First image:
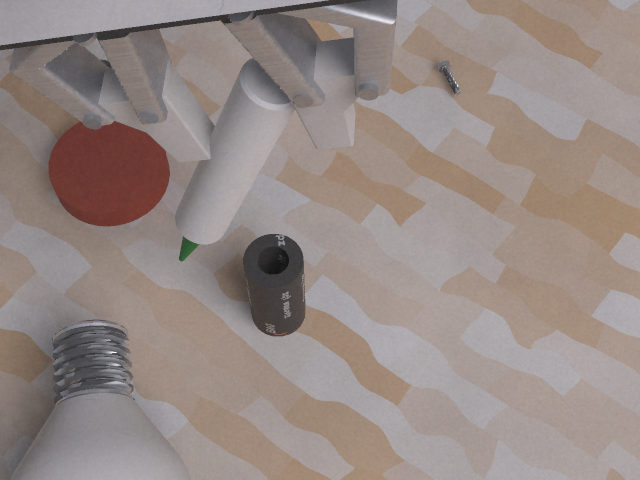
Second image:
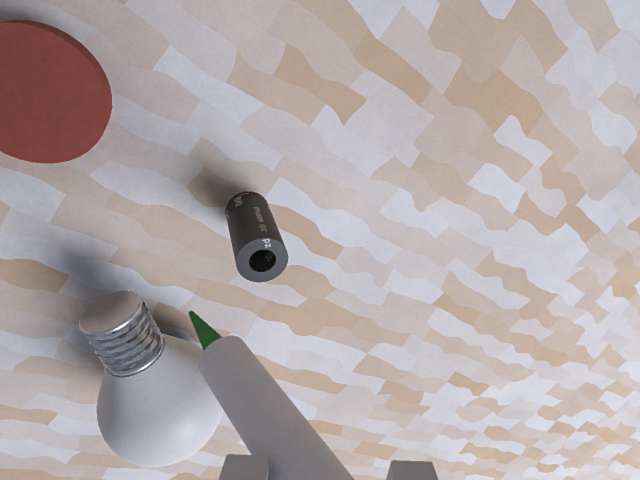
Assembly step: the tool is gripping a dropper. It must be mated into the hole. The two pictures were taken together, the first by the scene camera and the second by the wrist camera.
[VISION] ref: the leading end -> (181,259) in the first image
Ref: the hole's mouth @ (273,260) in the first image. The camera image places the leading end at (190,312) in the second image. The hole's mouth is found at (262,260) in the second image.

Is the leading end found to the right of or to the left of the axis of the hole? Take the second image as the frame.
Left

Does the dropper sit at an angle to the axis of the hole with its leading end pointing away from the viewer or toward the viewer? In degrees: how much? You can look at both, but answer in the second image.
Away, 1 degree

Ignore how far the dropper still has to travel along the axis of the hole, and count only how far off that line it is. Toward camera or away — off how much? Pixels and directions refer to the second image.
6.5 mm away from the camera.

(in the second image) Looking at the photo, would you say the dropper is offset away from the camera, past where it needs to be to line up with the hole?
Yes

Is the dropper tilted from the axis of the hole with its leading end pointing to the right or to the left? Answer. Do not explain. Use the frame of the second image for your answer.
Left

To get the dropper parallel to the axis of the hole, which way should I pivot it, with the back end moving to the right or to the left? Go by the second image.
Left
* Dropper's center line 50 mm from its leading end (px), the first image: (221,180)
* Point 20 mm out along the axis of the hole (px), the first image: (270,232)
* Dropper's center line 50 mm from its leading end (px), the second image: (260,410)
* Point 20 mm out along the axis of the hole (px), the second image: (272,292)
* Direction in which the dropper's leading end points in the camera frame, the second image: [-0.59, -0.41, 0.70]
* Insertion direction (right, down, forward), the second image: [-0.27, -0.51, 0.82]
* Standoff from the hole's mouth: 14.5 mm
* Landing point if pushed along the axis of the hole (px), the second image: (189,287)
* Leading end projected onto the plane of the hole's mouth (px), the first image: (187,278)
